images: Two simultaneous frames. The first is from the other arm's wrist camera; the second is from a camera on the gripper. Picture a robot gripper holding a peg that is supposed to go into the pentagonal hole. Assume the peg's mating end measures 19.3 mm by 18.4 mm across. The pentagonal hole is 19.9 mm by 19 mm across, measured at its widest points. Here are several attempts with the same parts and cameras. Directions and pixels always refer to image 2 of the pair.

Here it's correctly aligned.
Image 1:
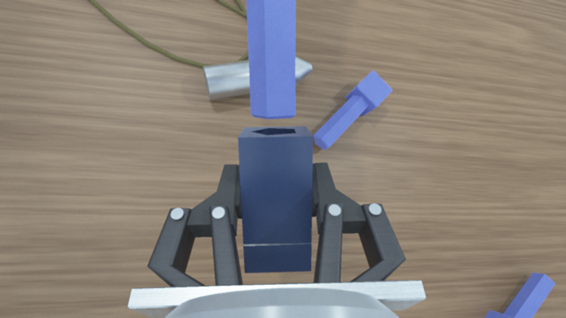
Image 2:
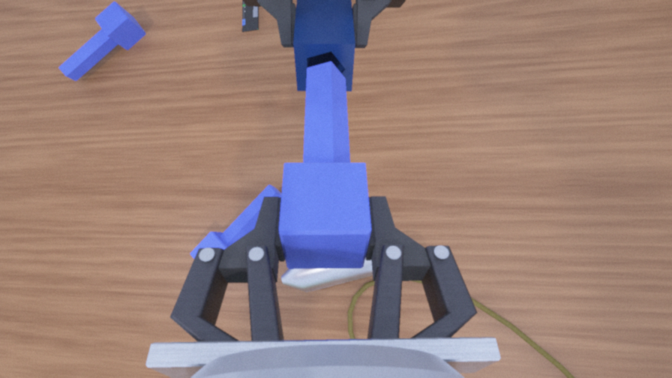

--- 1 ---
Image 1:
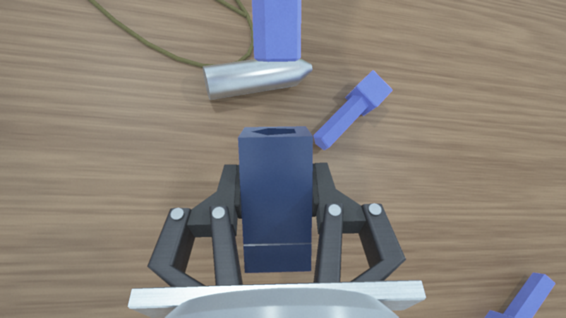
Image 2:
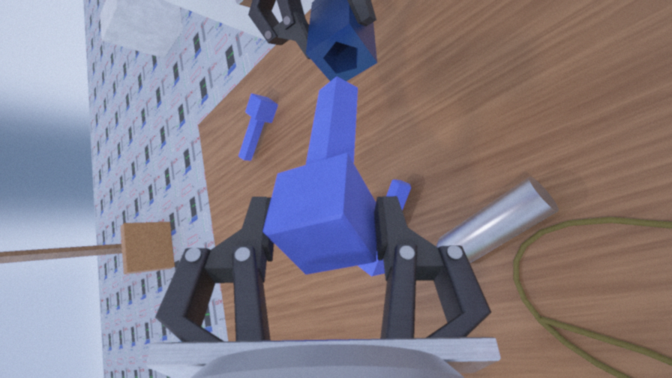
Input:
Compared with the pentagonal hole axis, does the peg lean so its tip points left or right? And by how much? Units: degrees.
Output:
right, 3°
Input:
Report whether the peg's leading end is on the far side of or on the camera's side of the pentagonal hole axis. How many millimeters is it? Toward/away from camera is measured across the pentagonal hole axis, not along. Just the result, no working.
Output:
far side, 2 mm
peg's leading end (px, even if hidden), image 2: [339, 93]
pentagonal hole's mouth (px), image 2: [341, 58]
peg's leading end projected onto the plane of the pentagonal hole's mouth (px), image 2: [339, 60]

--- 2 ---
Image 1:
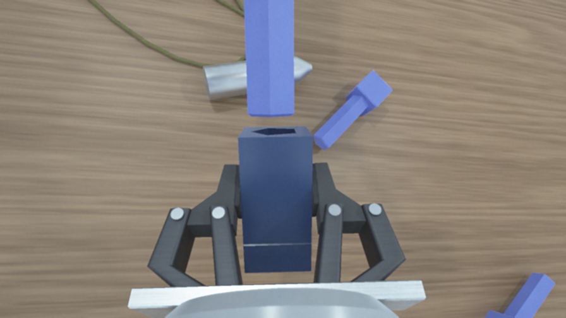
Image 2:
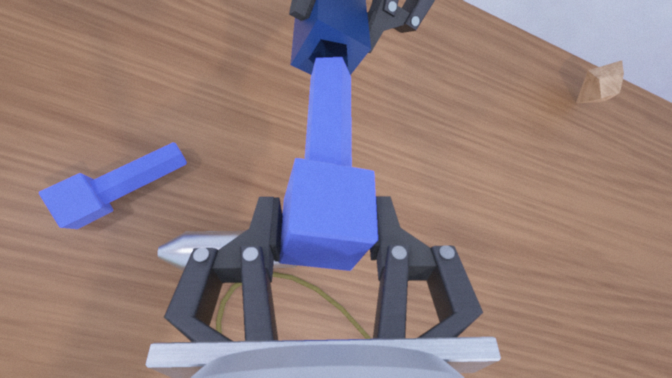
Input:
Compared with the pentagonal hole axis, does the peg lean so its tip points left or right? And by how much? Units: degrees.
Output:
right, 1°
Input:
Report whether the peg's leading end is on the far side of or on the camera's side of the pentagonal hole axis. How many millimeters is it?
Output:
far side, 3 mm
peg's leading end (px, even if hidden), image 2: [330, 70]
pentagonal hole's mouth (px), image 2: [329, 57]
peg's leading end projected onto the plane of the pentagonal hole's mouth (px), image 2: [330, 62]

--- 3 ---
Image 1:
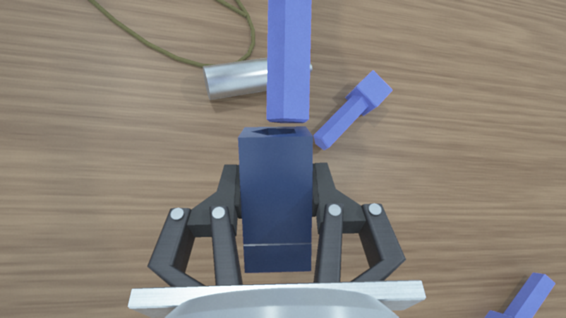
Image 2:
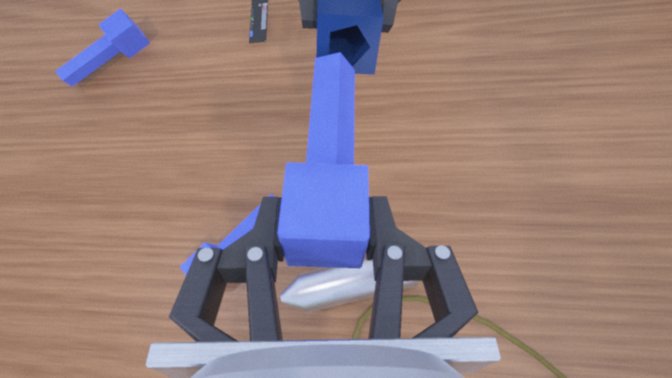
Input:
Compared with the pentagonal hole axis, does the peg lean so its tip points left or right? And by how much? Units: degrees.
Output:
right, 3°
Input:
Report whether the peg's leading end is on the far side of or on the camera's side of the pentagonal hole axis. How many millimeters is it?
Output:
far side, 9 mm
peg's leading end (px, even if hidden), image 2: [333, 67]
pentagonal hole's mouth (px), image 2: [347, 46]
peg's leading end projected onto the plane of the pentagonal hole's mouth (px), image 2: [333, 64]
